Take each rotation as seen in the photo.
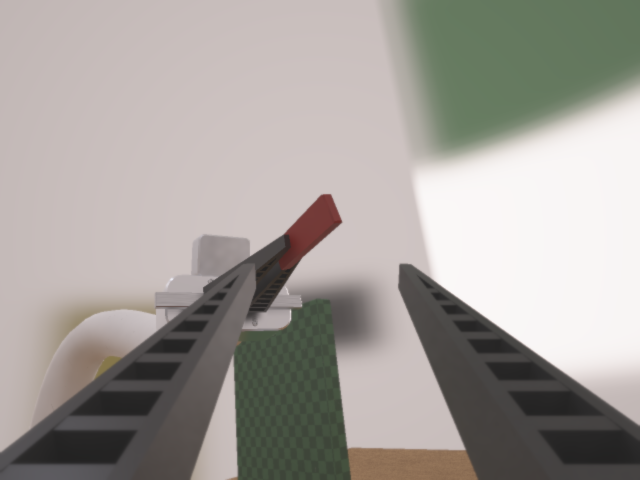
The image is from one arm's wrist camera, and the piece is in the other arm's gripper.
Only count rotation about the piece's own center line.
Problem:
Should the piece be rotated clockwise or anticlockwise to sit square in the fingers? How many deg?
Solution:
Clockwise, 13°
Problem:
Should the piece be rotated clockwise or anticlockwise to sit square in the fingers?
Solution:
Clockwise
